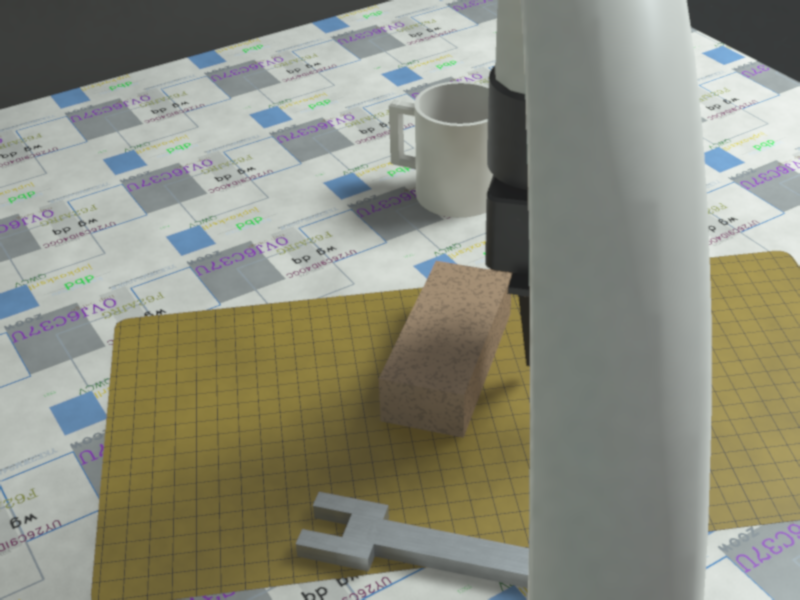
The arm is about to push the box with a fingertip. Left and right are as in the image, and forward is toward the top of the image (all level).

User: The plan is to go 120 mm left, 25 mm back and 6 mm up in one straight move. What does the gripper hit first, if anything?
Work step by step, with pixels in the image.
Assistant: Path of the gripper's tip: [529, 363] to [371, 383]
Height above the table: 13 mm to 19 mm
After 30 mm, a finger hits the box at [488, 333].
Answer: The box
